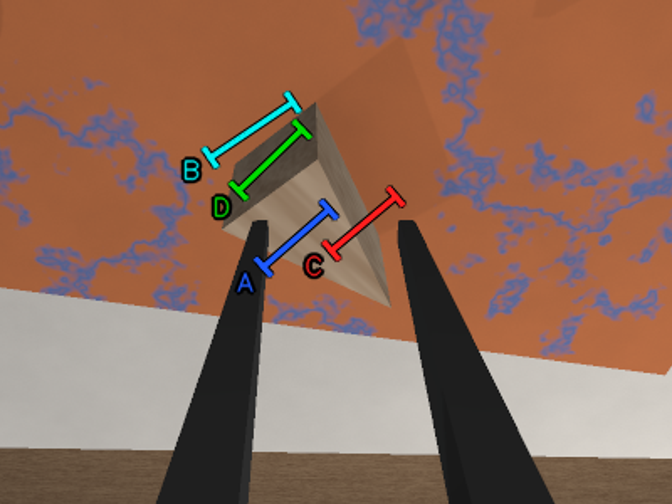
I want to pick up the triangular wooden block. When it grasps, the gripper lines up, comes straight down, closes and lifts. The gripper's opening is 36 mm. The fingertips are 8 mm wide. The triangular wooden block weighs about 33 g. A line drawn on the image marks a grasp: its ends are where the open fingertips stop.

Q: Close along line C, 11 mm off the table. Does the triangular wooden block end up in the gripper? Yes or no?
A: Yes
